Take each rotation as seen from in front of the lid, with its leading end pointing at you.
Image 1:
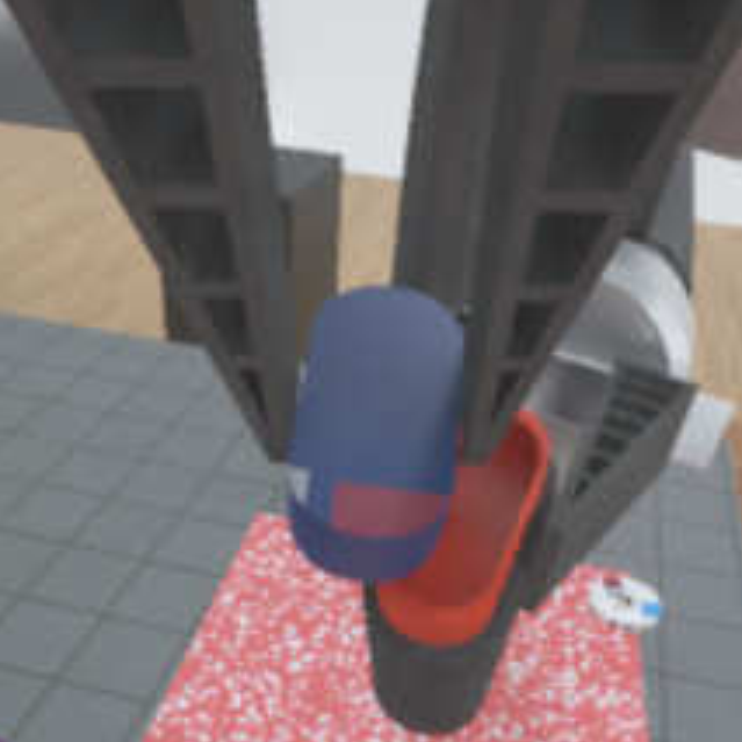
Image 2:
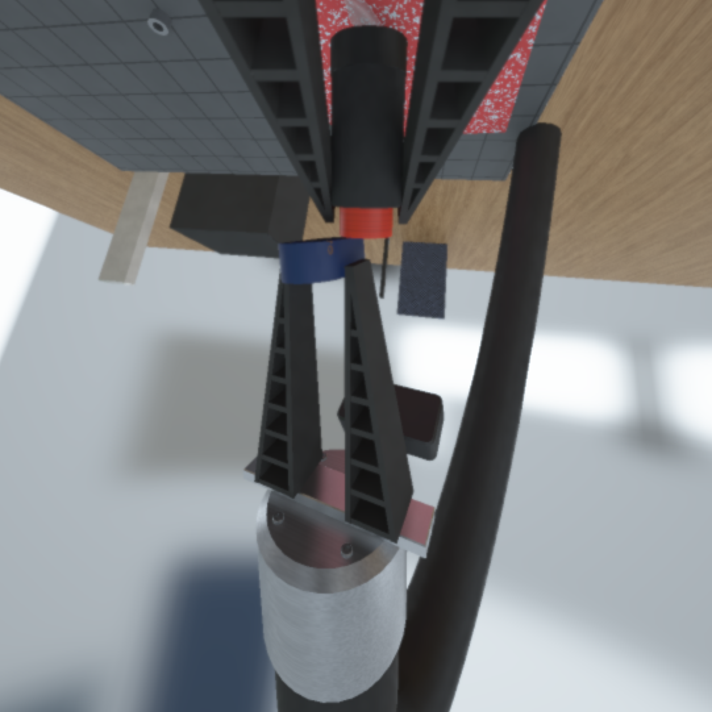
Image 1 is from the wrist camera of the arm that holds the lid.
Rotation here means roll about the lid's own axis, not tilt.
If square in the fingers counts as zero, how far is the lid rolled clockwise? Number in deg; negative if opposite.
-5
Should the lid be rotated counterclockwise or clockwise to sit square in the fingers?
Clockwise
